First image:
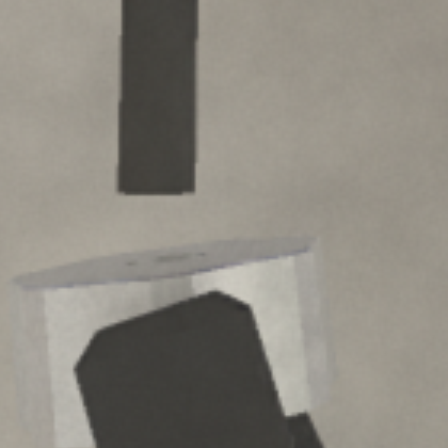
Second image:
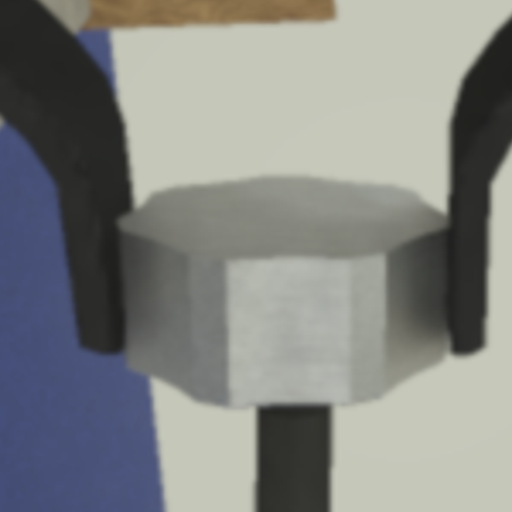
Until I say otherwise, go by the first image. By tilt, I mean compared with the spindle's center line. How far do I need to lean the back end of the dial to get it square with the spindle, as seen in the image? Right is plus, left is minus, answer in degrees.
-7°

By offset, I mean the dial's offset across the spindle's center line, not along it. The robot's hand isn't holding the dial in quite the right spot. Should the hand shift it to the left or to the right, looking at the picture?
It should shift it to the left.
